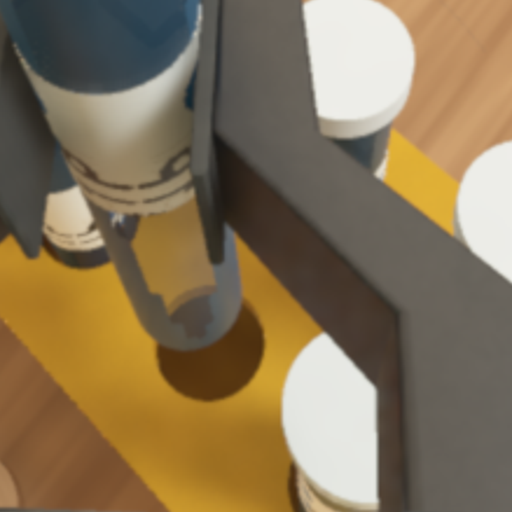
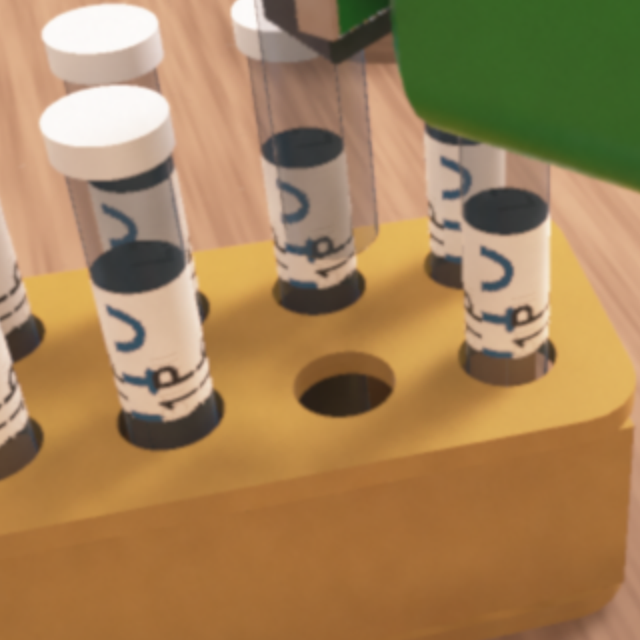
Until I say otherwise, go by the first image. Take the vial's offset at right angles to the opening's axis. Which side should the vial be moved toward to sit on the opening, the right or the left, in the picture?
right

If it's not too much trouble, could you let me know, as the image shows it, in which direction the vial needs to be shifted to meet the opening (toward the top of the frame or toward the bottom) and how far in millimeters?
Toward the top of the frame, 1.7 mm

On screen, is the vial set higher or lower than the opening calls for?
lower
